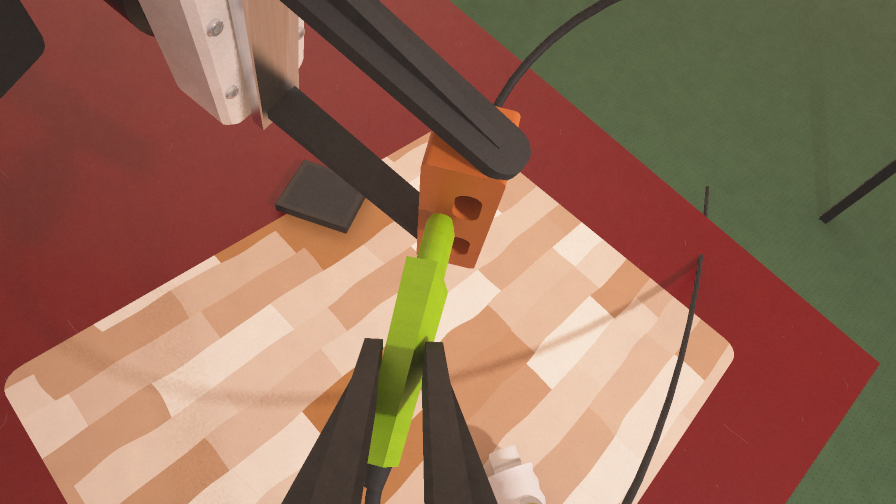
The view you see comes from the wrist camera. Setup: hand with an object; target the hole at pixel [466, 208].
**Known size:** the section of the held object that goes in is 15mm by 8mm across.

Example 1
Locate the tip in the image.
(442, 222)
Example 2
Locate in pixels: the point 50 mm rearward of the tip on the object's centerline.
(401, 381)
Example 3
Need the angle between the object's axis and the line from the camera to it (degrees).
65 degrees
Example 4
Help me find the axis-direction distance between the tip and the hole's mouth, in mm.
1.8 mm
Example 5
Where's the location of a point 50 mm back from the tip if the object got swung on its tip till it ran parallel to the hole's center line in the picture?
(401, 381)
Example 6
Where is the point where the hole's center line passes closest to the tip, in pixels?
(465, 213)
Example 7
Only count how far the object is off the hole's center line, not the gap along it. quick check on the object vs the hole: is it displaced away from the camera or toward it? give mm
away from the camera, 10.0 mm
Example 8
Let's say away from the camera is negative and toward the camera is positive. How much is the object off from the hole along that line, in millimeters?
-10.0 mm
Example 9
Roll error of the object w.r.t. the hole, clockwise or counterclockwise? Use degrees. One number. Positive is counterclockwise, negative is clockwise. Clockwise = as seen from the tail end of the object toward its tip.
11
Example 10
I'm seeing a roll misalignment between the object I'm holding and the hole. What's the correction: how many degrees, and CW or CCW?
11° CW
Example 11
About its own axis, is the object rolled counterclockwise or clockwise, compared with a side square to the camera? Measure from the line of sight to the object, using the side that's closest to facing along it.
Counterclockwise
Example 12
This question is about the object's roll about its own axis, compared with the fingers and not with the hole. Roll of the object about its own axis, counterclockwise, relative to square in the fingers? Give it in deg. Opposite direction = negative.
12
